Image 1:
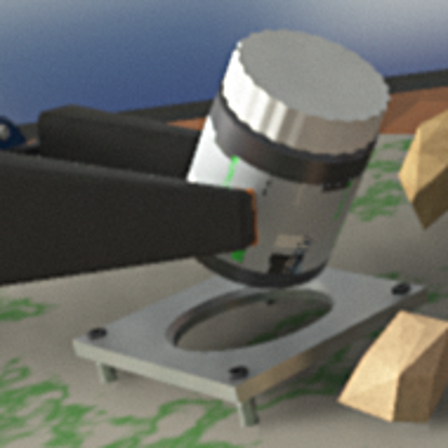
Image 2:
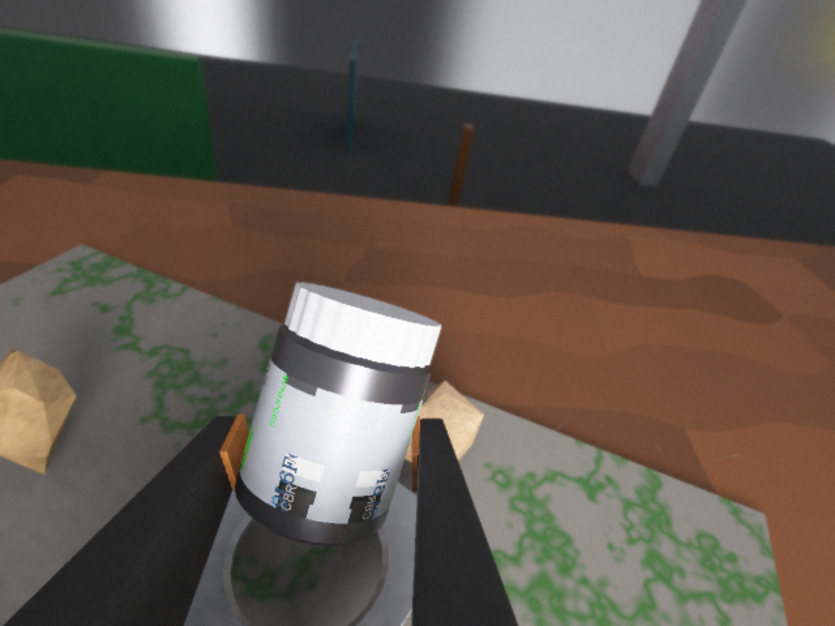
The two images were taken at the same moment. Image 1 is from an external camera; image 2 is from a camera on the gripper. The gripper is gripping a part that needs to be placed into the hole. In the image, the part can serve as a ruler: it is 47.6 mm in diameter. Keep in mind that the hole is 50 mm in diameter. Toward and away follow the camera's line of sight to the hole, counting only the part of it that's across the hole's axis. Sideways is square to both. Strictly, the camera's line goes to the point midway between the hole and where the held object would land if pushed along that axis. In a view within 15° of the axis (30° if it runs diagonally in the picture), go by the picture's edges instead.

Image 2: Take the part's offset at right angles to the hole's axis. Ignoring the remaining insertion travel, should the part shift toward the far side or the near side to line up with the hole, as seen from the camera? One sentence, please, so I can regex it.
It should shift toward the near side.
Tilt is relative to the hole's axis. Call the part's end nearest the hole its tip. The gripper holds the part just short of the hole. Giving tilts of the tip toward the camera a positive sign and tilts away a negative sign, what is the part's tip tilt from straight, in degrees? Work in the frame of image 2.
+32°
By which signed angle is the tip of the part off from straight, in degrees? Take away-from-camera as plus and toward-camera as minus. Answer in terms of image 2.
-32°
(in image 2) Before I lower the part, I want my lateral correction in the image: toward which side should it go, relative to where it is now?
The left.
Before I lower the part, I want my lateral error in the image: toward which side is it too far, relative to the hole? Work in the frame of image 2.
The right.
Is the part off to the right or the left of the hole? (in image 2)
It's off to the right.
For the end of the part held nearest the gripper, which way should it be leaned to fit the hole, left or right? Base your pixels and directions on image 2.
left
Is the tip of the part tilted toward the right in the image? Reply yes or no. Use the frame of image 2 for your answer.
no
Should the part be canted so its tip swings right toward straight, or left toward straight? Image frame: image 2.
Right
